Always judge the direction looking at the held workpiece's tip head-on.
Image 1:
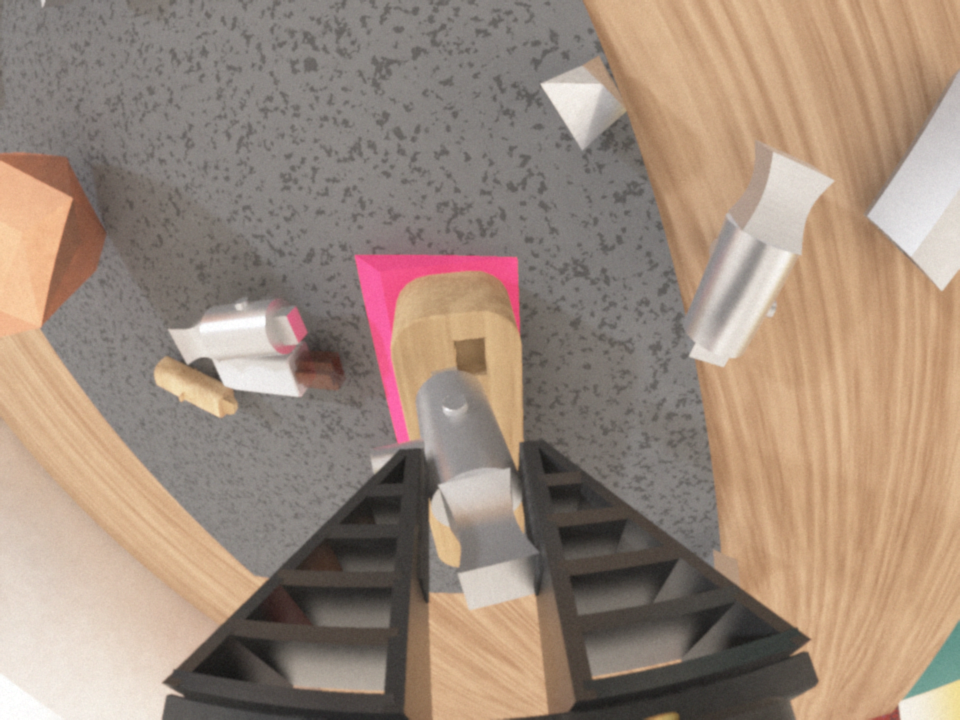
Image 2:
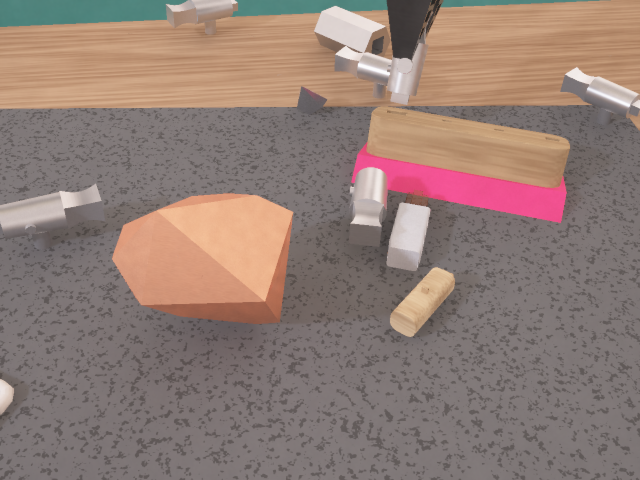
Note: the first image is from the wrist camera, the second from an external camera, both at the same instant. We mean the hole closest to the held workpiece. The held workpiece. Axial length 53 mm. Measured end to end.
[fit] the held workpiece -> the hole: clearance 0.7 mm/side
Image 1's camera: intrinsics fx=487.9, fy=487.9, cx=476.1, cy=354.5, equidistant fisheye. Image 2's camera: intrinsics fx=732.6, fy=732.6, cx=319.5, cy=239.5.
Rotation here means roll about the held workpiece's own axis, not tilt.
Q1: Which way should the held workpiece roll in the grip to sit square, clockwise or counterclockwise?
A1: counterclockwise
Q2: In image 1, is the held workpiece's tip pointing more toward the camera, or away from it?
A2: away
